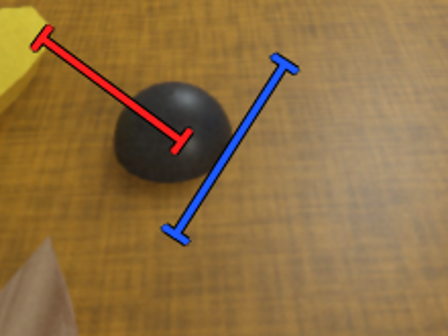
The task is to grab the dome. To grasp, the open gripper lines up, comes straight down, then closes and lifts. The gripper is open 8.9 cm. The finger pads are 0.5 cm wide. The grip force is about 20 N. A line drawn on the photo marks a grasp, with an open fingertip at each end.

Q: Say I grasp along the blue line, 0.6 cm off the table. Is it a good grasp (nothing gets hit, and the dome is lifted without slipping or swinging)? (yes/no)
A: no
